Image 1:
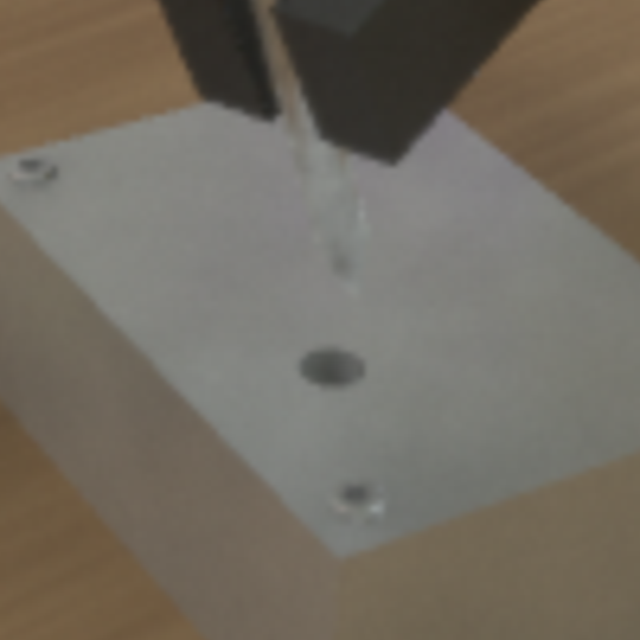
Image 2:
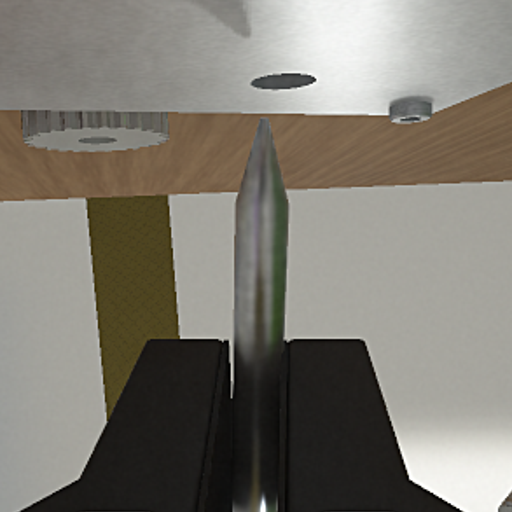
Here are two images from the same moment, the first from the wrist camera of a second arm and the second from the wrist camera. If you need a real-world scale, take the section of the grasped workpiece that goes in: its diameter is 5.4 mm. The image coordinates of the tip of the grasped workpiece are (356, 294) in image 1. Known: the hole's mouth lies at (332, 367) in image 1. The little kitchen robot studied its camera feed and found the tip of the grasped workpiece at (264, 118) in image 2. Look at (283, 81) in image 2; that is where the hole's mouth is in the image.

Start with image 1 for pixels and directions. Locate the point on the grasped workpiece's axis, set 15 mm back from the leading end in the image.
(327, 183)
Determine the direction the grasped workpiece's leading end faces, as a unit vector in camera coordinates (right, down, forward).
[0.20, 0.77, 0.60]
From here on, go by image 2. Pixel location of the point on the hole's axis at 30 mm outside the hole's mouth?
(300, 372)
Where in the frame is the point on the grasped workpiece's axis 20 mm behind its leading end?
(259, 318)
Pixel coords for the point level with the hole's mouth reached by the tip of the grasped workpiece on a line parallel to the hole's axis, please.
(261, 67)
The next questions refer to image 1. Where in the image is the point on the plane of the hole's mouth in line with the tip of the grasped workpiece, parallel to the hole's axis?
(354, 332)
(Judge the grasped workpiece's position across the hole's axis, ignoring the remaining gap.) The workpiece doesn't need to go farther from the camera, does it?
No, it doesn't.
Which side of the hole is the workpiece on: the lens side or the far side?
the far side
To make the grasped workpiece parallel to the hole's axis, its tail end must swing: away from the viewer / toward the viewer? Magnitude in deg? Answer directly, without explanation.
9° away
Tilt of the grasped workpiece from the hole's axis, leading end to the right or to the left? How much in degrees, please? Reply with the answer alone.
13° right
